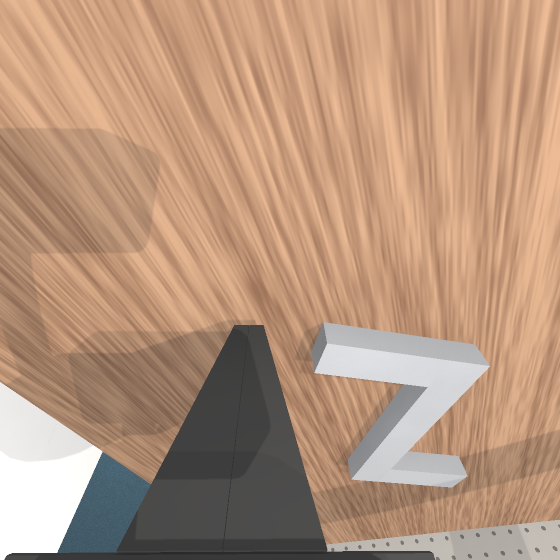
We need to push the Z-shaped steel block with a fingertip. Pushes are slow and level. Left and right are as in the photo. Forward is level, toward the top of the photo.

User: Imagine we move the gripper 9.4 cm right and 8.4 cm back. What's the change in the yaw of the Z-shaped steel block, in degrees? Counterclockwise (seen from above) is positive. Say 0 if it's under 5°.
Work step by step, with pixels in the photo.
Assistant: The push goes from (249, 335) to (413, 430).
In the photo, it goes mostly right.
The center of mass is at (402, 423).
The push's line passes through the center of mass.
Pushing right, through the center of mass, slides it with almost no turn.
Answer: 0

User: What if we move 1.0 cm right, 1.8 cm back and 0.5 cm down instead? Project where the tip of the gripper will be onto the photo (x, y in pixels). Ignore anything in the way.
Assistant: (273, 354)
